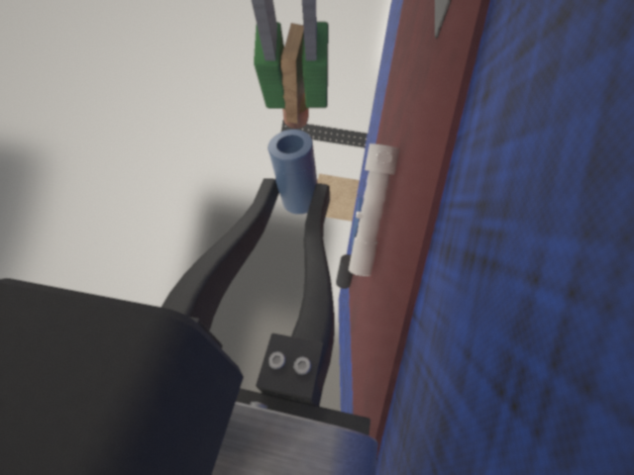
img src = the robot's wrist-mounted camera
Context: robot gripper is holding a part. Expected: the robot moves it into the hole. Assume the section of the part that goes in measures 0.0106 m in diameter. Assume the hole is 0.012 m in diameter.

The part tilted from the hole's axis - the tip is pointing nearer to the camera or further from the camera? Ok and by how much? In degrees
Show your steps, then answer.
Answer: If it were straight, the part would be seen about 54° from end-on
It's seen about 34° from end-on
Its tail end leans 54 - 34 = 20° nearer to the camera, so its tip points further from the camera
Answer: 20 degrees further
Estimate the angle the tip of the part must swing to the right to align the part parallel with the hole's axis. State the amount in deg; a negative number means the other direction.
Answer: 4
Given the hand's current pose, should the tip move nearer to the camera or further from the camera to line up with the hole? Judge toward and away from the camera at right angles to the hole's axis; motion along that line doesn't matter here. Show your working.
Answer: Tip at (296, 117), hole at (290, 144)
Gap along the axis ≈ 9.4 mm
Pushed straight in, it lands at (299, 136)
Its miss has a component of 6.3 px further from the camera
Scale that way ≈ 1.53 px/mm
Offset = 6.3 / 1.53 = 4.1 mm
Answer: Nearer
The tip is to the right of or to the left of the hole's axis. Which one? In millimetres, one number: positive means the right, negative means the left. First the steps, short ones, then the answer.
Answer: Tip at (296, 117), hole at (290, 144)
Gap along the axis ≈ 9.4 mm
Pushed straight in, it lands at (299, 136)
Its miss has a component of 10.2 px to the right
Scale that way ≈ 2.31 px/mm
Offset = 10.2 / 2.31 = 4.4 mm
Answer: 4.4
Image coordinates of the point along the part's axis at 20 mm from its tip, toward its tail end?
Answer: (294, 84)
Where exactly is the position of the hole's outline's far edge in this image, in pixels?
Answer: (288, 135)
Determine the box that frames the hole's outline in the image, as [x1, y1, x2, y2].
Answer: [276, 134, 303, 153]
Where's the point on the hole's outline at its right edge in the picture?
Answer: (303, 141)
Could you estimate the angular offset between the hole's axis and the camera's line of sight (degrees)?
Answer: 50
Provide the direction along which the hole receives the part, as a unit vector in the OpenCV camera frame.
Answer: [0.09, 0.55, 0.83]
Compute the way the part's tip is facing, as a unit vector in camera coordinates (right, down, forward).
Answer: [-0.04, 0.25, 0.97]
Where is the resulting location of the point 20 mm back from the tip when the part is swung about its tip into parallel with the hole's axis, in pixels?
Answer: (288, 71)
